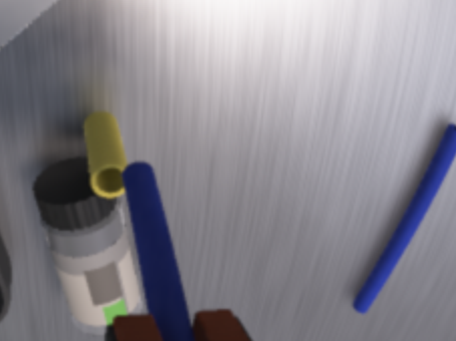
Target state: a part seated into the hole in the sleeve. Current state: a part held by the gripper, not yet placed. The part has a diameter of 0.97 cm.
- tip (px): (137, 173)
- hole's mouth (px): (111, 181)
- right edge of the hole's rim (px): (126, 177)
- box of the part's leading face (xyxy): [121, 161, 153, 185]
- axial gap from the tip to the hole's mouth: 10.8 mm
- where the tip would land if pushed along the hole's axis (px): (132, 154)
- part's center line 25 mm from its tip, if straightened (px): (151, 225)
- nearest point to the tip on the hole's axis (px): (114, 200)

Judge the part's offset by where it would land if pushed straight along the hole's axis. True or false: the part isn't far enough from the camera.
True

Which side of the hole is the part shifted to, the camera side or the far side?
The camera side, 8.0 mm.

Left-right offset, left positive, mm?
-8.6 mm

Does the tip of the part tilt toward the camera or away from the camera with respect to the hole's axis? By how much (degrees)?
7.7° toward

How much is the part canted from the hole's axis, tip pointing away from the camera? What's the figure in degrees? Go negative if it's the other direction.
-7.7
